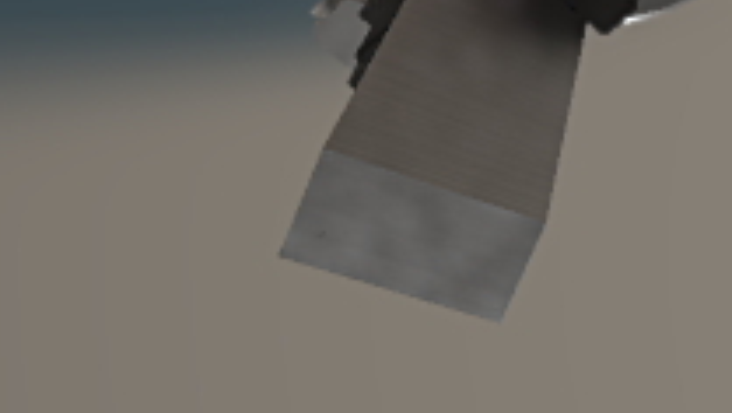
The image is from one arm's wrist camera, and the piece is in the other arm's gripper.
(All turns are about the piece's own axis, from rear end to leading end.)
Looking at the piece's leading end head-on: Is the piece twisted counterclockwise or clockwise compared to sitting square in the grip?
Counterclockwise

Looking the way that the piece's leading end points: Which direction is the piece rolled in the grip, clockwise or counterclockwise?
Clockwise

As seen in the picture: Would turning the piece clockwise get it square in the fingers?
Yes

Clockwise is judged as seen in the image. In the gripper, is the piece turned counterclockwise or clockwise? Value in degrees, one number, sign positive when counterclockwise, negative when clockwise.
22
